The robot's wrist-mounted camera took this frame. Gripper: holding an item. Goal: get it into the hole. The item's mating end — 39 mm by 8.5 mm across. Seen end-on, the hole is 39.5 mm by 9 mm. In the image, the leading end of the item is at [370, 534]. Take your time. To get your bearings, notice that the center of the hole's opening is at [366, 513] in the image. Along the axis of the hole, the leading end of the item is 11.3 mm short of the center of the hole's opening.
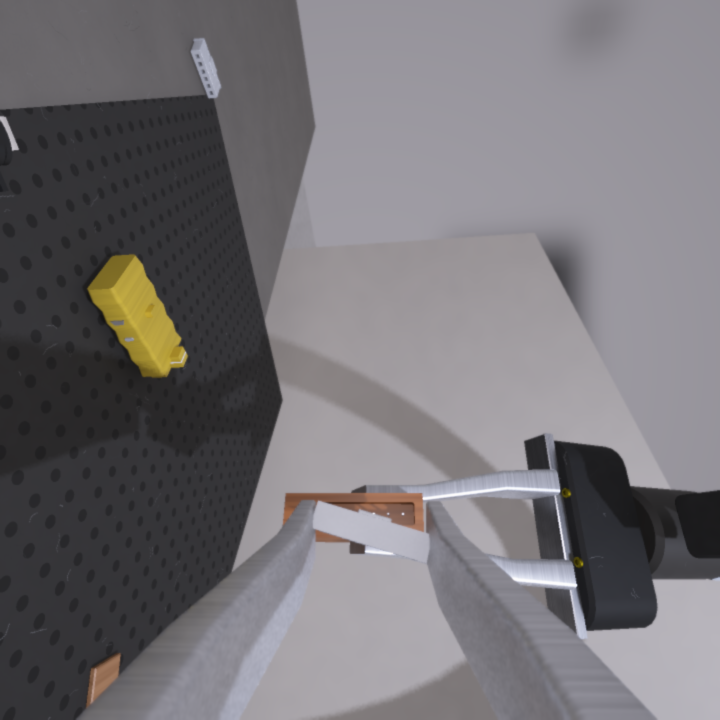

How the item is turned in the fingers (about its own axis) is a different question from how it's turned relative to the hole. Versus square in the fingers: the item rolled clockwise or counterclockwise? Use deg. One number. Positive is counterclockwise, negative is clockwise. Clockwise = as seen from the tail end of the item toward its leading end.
-15
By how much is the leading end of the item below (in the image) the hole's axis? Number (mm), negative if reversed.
8.5
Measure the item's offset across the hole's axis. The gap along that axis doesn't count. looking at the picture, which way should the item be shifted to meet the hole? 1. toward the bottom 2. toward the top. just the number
2
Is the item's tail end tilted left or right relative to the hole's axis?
Right
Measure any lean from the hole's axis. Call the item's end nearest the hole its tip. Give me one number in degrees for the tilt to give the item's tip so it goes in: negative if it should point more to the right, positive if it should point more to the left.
-3°
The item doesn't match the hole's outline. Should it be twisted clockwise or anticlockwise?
anticlockwise
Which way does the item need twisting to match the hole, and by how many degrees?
Counterclockwise, 15°
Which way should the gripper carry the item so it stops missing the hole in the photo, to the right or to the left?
It should carry it to the left.
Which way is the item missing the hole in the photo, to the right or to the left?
It's missing it to the right.
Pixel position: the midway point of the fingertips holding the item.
[370, 531]
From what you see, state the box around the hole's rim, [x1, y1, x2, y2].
[317, 501, 415, 525]
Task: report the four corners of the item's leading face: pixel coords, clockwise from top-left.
[325, 508], [423, 537], [418, 561], [318, 530]
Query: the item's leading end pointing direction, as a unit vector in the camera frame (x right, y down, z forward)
[0.00, 0.42, 0.91]
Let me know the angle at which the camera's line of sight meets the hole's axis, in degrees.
6°
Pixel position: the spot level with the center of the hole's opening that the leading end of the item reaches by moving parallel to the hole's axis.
[372, 535]
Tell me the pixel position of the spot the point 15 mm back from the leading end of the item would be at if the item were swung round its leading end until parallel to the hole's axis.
[368, 531]
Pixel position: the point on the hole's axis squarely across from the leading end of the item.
[364, 510]
